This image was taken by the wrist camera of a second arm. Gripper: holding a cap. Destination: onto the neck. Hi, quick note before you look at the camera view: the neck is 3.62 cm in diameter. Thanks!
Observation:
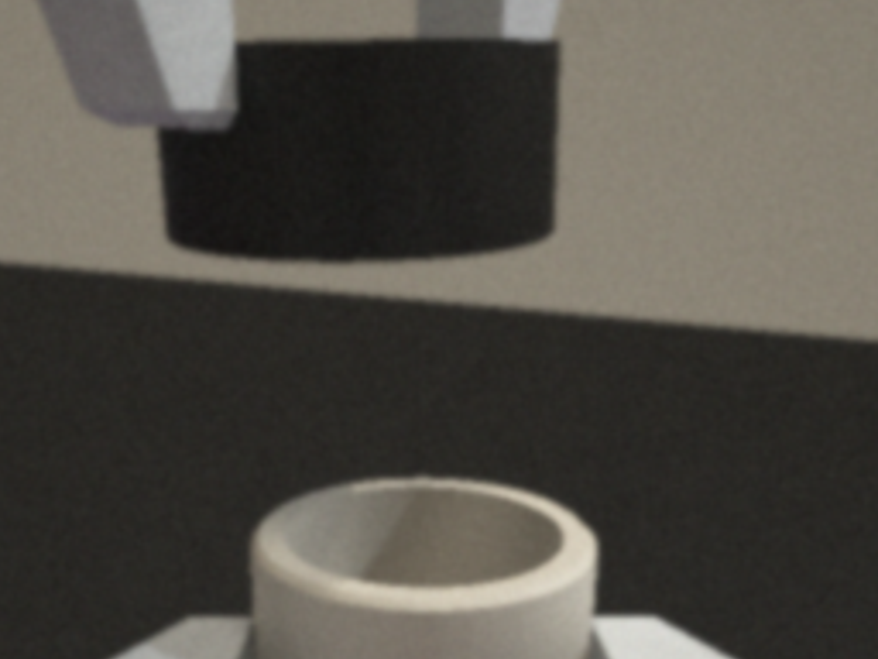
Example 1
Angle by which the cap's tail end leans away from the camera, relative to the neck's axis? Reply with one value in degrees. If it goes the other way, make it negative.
-3

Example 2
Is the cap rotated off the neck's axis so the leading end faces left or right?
Right

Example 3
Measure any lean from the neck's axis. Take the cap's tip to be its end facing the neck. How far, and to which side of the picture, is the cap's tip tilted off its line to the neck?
2° to the right

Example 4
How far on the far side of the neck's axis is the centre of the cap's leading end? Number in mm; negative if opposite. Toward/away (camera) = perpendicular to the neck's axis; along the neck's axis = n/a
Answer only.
8.2

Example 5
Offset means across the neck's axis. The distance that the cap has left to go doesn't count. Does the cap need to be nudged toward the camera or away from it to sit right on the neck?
Toward it

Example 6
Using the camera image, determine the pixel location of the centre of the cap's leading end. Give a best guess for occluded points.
[362, 231]

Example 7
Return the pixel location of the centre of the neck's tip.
[424, 531]

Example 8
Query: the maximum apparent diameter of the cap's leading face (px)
388 px

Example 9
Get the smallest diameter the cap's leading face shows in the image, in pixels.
56 px

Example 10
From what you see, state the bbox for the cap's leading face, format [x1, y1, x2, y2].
[166, 207, 553, 264]

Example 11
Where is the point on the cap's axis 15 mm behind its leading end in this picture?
[357, 79]

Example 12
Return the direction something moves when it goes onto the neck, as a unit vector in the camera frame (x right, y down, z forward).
[-0.01, 0.95, 0.30]

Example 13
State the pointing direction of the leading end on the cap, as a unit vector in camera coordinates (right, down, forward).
[0.01, 0.94, 0.34]

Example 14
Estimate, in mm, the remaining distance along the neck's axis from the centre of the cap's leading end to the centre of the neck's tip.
30.3 mm

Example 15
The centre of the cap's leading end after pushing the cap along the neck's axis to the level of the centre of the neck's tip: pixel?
[362, 504]
